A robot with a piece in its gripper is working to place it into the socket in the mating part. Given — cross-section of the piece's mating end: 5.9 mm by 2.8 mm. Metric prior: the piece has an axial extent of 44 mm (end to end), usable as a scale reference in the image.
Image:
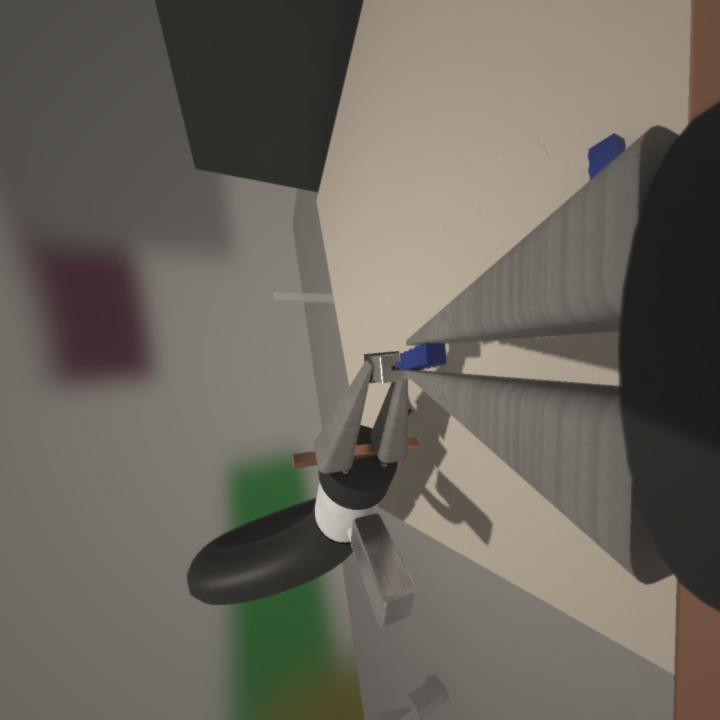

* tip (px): [399, 365]
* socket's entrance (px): [396, 368]
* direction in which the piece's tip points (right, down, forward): [-0.20, 0.14, 0.97]
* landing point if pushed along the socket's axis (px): [396, 365]

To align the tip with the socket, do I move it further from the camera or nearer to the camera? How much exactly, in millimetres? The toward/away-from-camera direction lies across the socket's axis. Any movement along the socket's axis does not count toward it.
0 mm

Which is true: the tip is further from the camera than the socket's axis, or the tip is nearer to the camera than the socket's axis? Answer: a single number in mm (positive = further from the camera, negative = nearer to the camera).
0

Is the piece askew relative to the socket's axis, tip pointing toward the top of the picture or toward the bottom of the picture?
down

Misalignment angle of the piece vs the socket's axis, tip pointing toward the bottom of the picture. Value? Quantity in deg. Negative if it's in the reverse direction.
8.1

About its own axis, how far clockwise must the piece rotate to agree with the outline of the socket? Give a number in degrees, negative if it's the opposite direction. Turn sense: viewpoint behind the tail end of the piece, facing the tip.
-6.9

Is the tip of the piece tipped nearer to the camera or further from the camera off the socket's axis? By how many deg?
further, 6.6 deg

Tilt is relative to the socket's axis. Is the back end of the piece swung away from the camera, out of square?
No

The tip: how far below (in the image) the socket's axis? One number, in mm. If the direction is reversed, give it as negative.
-2

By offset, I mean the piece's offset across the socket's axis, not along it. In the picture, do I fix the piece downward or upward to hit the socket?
Fix it downward in the picture.
